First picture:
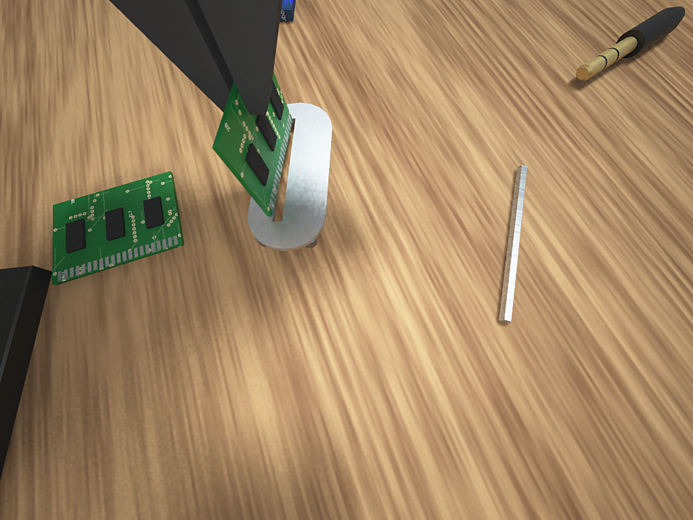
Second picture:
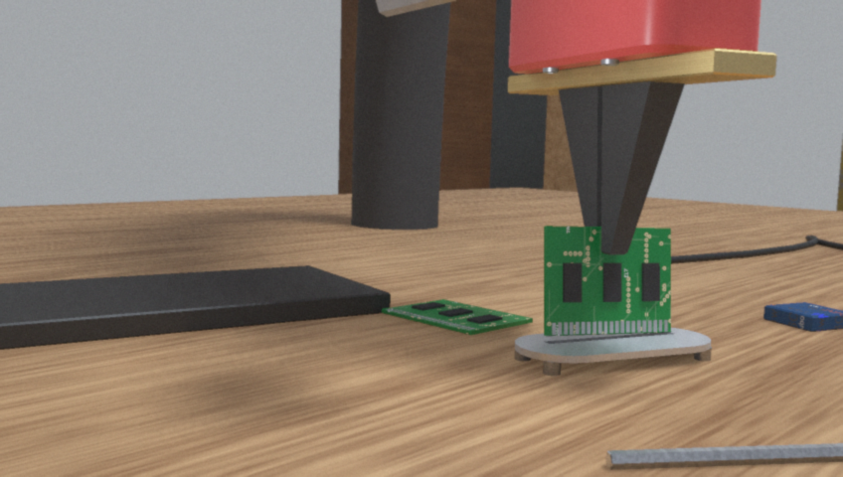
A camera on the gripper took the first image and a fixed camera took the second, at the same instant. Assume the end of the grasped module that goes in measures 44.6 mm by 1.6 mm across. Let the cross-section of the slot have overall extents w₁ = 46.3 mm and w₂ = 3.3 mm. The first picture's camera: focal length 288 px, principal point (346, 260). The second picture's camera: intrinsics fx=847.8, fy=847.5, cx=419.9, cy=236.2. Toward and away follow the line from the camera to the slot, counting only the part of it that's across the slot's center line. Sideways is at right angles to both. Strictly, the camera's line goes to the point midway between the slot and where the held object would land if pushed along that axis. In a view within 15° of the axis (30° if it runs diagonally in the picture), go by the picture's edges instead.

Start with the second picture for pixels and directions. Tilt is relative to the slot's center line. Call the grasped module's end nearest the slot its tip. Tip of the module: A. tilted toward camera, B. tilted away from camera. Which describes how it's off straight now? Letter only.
A
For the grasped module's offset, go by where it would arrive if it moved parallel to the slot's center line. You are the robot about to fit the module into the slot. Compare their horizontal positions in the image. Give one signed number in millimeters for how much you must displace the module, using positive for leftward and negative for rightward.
-1 mm
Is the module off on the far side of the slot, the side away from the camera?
Yes
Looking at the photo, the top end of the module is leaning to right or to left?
left
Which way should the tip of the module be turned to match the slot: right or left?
Left
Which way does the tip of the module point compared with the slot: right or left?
Right
